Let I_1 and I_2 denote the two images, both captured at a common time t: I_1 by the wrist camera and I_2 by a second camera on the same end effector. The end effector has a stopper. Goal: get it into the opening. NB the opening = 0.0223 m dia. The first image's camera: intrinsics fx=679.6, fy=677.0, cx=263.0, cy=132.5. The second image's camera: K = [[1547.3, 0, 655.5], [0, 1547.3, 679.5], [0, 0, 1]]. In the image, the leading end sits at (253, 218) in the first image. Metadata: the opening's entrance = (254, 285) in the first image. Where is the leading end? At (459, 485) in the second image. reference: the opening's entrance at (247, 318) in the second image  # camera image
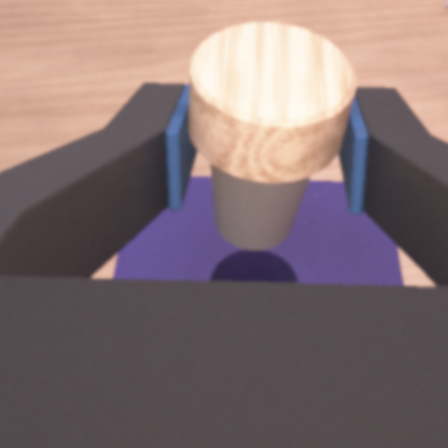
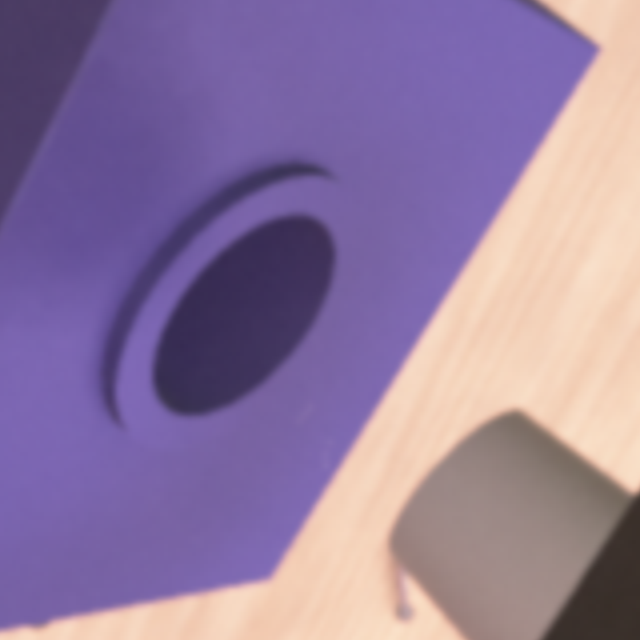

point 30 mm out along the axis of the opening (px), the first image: (259, 206)
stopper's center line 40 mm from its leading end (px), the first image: (272, 78)
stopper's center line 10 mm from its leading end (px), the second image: (540, 560)
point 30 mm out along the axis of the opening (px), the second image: (487, 523)
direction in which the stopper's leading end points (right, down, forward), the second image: [-0.73, -0.68, 0.13]
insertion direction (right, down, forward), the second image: [-0.75, -0.64, 0.16]
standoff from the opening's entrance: 25.9 mm
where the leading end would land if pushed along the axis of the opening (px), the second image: (252, 309)
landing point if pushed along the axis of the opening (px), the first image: (250, 285)
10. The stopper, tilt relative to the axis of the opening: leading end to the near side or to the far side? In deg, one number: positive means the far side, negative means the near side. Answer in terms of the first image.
-1
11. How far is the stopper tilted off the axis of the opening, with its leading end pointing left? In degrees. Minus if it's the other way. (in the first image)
+3
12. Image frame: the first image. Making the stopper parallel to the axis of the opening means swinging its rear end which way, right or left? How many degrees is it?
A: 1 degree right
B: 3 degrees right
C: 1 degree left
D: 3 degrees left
D
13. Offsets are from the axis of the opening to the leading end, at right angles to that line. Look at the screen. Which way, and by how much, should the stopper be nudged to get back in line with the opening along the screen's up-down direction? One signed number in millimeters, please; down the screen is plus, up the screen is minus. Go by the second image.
+1.0 mm
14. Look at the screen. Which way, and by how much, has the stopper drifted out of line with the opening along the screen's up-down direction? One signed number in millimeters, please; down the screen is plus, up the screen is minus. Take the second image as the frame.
-1.0 mm
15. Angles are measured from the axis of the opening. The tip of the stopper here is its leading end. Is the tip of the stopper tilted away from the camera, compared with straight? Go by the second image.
No
